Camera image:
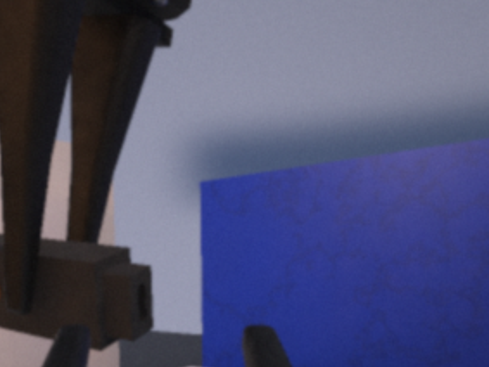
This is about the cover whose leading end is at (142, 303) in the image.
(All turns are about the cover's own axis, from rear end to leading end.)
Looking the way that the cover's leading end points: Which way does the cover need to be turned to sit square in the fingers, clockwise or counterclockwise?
counterclockwise
